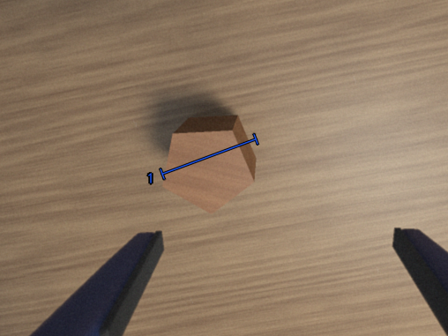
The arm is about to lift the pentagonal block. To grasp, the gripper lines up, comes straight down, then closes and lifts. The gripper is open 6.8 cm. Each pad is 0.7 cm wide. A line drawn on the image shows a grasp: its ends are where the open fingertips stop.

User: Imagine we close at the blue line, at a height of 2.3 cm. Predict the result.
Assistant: It's held firmly, and lifts cleanly.
